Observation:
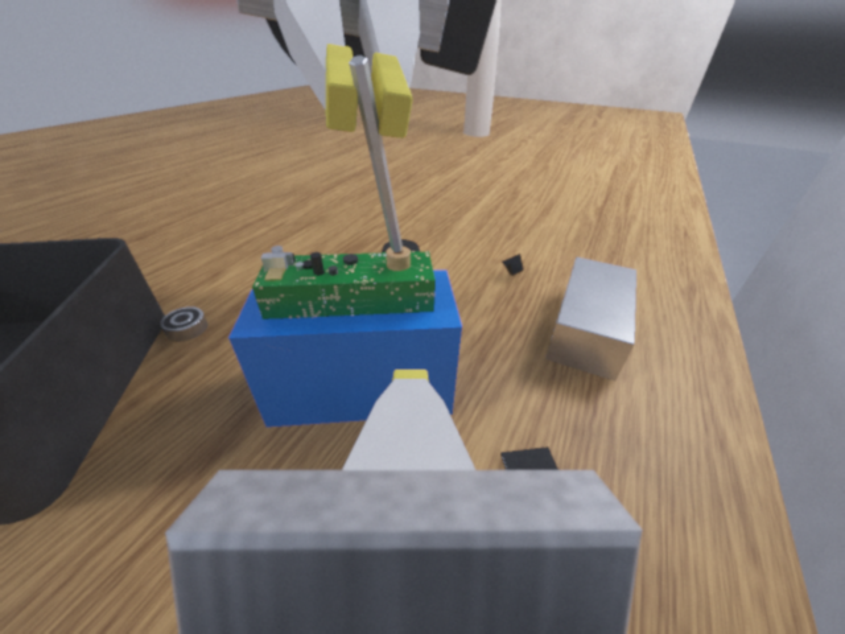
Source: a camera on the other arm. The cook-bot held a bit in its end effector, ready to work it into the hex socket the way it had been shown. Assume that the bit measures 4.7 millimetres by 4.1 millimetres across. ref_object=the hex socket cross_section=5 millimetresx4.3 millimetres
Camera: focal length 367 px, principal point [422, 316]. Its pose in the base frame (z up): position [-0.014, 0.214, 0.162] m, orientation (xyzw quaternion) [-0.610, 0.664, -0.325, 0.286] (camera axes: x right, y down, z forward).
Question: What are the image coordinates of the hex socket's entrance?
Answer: [398, 251]
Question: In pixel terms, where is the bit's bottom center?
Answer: [397, 248]
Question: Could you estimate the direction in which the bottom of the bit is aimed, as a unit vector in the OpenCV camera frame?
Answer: [0.08, 0.51, 0.86]
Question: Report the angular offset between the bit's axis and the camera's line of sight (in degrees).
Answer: 42
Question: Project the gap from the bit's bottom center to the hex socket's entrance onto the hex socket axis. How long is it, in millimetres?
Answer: 5.2 mm
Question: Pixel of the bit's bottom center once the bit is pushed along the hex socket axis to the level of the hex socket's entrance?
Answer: [397, 259]
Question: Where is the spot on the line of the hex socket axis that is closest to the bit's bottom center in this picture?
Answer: [397, 240]
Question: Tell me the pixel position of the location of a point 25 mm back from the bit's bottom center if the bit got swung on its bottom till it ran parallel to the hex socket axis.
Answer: [395, 187]
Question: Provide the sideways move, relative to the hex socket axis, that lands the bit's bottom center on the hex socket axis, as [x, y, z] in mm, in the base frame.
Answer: [7.3, -0.6, 0.0]
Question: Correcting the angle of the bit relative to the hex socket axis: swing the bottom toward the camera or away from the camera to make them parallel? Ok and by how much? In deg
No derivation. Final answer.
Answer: 20° toward
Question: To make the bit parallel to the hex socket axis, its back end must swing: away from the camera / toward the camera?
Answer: away
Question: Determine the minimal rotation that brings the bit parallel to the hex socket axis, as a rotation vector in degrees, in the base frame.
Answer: [7, 20, 0]
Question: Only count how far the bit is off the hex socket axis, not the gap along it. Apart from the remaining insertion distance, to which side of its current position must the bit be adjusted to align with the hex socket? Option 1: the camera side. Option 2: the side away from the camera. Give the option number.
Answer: 2
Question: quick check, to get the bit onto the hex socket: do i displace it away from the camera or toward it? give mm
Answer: away from the camera, 7.4 mm
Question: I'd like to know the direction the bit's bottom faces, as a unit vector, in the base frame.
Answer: [0.34, -0.13, -0.93]
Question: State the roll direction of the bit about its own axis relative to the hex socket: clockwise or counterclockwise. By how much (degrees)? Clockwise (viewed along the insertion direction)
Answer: Hard to tell from this view: somewhere between 33° clockwise and 21° counterclockwise. A closer look or another angle would help.
